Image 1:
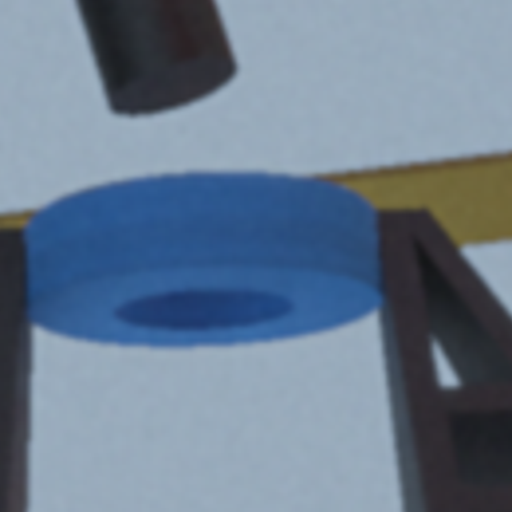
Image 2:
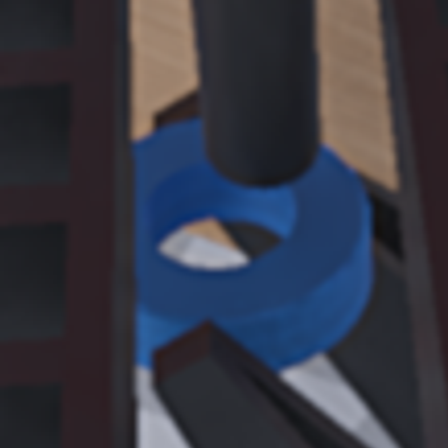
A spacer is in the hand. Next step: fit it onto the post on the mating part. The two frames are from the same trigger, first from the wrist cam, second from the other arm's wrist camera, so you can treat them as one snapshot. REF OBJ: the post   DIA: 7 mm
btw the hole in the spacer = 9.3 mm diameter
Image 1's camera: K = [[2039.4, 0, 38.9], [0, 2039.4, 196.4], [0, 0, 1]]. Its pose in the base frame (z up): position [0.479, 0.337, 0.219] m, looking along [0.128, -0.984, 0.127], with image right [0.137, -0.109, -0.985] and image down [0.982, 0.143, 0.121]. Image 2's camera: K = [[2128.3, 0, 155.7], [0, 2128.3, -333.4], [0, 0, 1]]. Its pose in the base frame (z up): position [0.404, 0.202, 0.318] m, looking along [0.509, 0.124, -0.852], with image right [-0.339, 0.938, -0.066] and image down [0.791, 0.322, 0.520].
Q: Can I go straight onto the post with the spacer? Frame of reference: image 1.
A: Not yet. Tilt the spacer's back end 15° right, pivoting on its leading end. Move the spacer 0.0009 m right and 0.0028 m closer to the camera. Then guide it straight on.
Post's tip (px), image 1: x=173, y=88
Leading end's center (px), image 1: x=199, y=220
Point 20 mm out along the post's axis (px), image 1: x=295, y=456
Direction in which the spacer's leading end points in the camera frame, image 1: [-0.02, -0.96, 0.28]
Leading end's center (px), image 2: x=219, y=211
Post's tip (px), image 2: x=262, y=138
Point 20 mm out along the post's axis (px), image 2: x=273, y=317
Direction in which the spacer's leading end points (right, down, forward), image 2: [-0.07, -0.88, -0.47]
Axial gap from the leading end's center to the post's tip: 0.0064 m
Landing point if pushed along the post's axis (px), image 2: x=214, y=150
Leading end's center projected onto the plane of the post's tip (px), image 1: x=163, y=109
